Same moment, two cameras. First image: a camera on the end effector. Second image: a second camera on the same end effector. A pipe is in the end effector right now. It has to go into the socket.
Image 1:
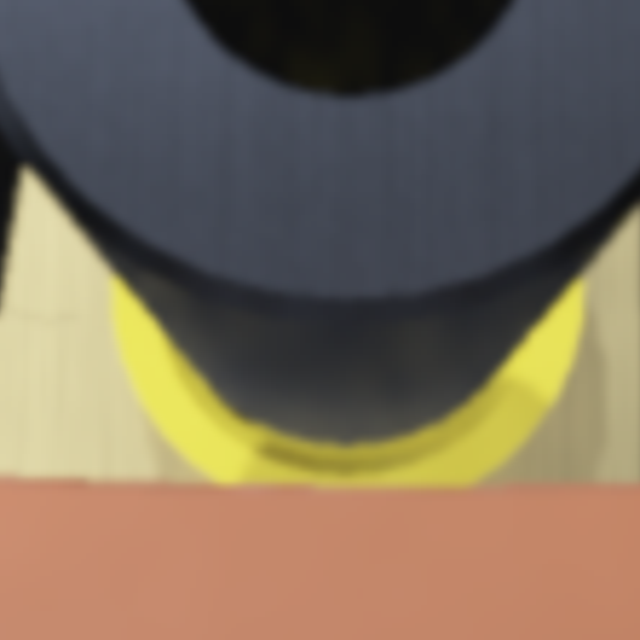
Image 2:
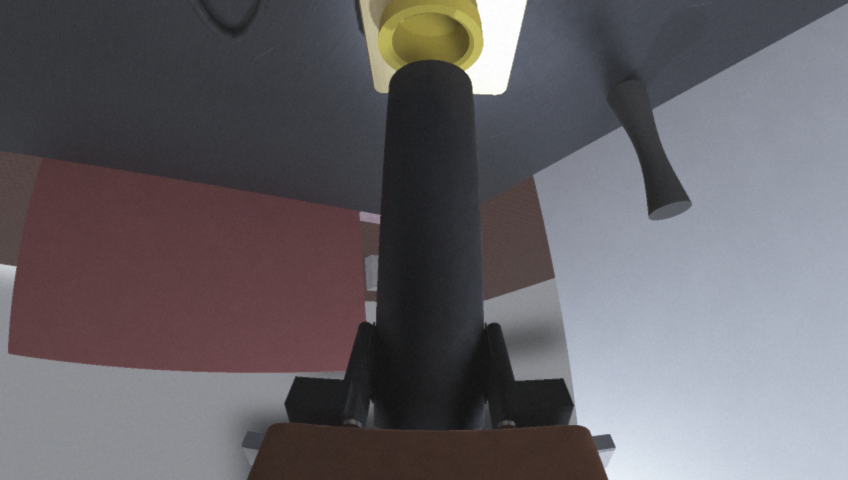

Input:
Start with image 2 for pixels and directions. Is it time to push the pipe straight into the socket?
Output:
Yes. It's lined up and straight, so guide it straight in.
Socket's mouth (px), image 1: (347, 285)
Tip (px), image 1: (347, 259)
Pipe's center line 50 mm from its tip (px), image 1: (348, 186)
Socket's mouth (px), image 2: (430, 45)
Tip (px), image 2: (430, 88)
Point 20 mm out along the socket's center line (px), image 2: (430, 75)
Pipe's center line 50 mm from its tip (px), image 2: (430, 190)
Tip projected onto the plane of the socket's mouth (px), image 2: (430, 44)
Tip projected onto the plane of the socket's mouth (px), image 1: (347, 287)
